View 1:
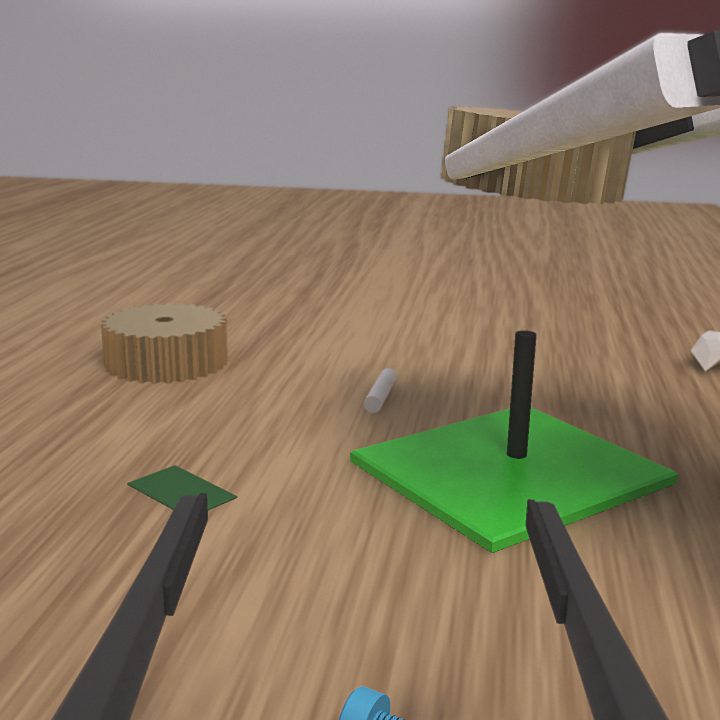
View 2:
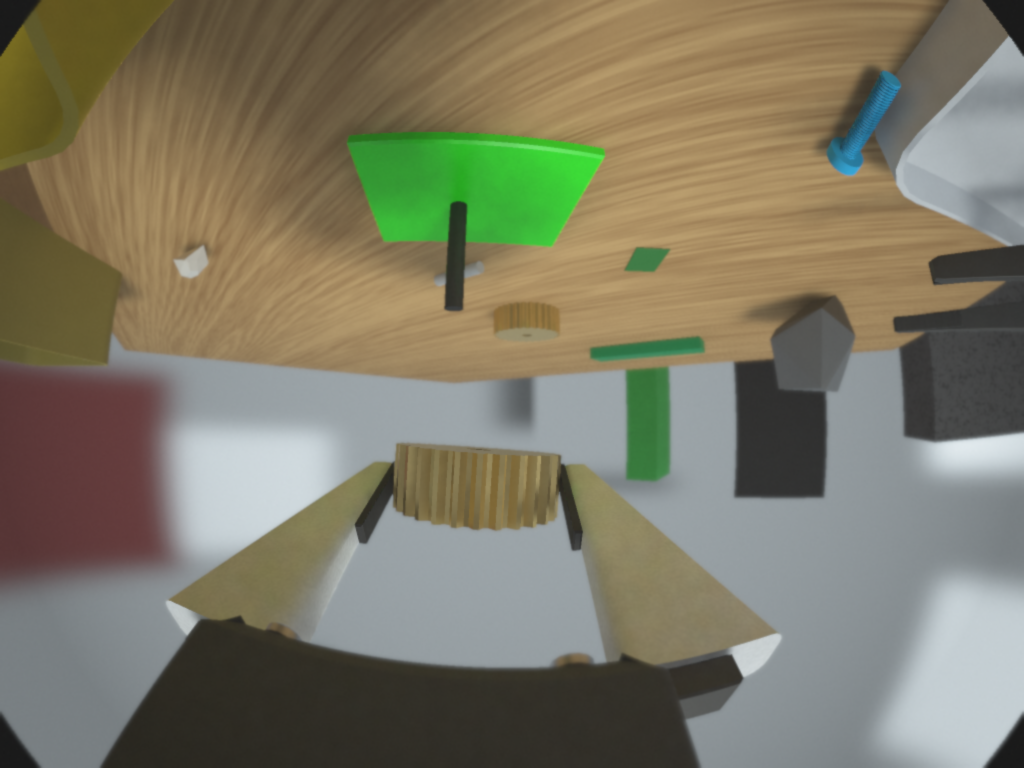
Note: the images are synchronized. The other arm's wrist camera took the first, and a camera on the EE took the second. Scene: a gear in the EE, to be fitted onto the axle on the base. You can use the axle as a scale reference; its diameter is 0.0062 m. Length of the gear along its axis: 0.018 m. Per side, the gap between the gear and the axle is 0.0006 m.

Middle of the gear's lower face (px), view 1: [530, 187]
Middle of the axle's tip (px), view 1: [525, 333]
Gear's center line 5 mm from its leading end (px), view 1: [533, 168]
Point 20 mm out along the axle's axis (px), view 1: [531, 267]
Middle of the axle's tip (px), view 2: [453, 309]
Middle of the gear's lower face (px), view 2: [478, 449]
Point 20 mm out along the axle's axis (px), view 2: [452, 370]
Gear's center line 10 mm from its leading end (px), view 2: [476, 482]
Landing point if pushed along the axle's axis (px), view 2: [479, 304]
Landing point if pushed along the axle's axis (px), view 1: [518, 342]
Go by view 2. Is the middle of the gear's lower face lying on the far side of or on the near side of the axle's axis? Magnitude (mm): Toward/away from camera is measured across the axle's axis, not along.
5 mm to the near side
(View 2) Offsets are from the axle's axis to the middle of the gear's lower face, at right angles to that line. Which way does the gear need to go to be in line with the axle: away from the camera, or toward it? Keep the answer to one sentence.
It needs to go away from the camera.
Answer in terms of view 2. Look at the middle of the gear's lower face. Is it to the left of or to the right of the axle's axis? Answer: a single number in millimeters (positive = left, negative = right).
-8
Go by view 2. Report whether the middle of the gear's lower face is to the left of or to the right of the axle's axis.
Right
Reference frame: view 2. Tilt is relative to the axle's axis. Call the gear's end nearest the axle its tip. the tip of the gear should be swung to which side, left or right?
left
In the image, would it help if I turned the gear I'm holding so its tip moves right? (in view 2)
No
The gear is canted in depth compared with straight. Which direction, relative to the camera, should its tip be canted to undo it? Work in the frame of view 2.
Toward the camera
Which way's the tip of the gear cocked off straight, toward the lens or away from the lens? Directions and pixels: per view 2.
Away
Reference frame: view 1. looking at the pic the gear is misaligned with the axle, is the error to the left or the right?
to the left
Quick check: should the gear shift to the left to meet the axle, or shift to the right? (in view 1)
It should shift to the right.
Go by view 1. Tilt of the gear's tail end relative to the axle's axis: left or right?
Right
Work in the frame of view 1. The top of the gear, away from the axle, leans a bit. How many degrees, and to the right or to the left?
4.6° to the right
